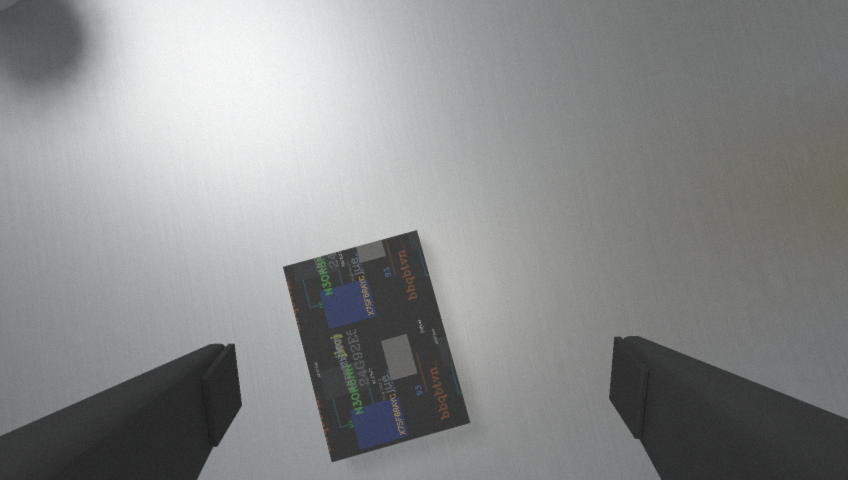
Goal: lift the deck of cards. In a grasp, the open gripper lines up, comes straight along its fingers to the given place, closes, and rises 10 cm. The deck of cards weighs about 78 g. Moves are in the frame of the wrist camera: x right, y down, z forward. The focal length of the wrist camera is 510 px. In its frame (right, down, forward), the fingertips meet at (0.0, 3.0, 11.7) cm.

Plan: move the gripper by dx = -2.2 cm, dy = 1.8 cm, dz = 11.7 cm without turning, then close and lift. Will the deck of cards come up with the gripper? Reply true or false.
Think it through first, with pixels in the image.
Open fingertips: (283, 345) and (469, 342)
Their height above the table: 1.0 cm
Way in: clear.
The fingers overlap it by 1.1 cm from their tips.
Width at the pads: 6.8 cm
Once gripped, the pads press on it about 15° from head-on.
Weight: about 78 g
Center of mass: (377, 341)
The pads can hold that.
Answer: true
